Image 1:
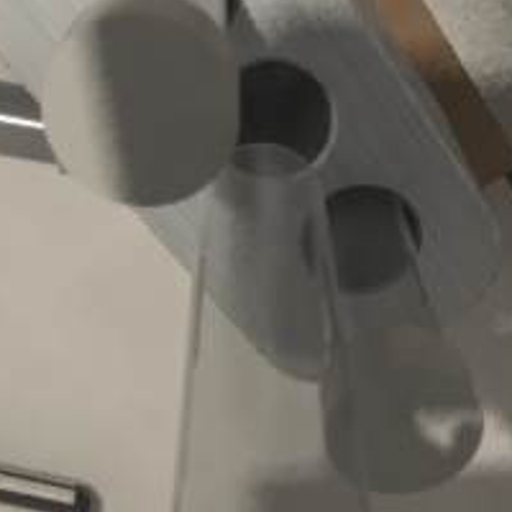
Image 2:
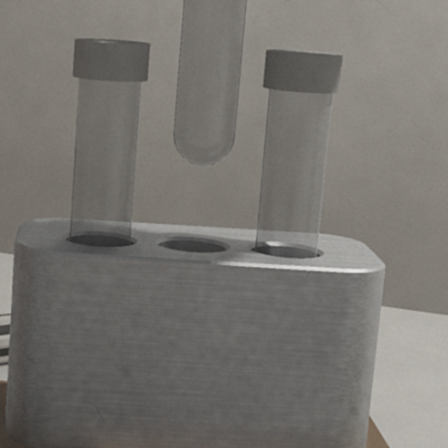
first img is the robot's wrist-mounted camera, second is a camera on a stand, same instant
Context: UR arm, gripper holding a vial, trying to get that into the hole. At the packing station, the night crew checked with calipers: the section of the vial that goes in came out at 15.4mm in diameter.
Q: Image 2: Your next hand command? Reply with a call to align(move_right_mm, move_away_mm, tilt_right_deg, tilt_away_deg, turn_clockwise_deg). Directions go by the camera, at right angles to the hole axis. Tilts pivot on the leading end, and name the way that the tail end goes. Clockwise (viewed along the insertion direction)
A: align(-0.7, -2.0, 0, 0, 0)
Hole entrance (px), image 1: (272, 123)
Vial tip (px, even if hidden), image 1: (261, 182)
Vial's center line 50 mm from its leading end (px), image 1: (268, 411)
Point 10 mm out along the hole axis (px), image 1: (274, 150)
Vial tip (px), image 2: (201, 165)
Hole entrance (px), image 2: (192, 244)
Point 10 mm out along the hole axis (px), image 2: (195, 205)
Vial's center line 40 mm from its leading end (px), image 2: (215, 3)
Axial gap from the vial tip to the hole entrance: 19.8 mm
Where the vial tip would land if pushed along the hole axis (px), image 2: (195, 243)
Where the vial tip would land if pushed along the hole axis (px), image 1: (258, 127)
